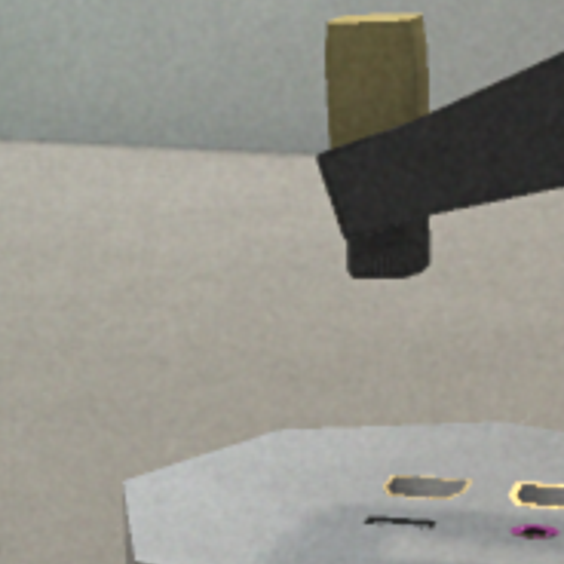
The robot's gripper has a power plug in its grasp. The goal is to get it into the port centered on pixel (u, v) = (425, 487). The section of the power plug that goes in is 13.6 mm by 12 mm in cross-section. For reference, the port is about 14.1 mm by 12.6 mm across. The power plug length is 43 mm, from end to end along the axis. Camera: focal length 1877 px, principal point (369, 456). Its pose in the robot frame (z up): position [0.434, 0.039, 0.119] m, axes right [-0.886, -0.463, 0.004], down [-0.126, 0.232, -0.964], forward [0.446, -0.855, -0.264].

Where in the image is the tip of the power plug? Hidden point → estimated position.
(386, 271)
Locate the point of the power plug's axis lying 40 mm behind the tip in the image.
(376, 38)
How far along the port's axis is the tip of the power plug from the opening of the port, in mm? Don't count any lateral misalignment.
42 mm
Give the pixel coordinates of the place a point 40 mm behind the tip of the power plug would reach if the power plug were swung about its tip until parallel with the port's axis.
(388, 37)
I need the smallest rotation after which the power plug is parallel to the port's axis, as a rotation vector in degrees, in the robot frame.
[3, -2, 0]
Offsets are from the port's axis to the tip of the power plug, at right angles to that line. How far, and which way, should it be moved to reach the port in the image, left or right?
7 mm right
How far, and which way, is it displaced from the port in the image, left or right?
7 mm left
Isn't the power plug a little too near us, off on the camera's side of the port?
Yes
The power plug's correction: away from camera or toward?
Away from the camera.
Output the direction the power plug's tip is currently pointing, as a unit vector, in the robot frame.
[-0.03, -0.05, -1.00]
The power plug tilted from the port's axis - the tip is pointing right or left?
right
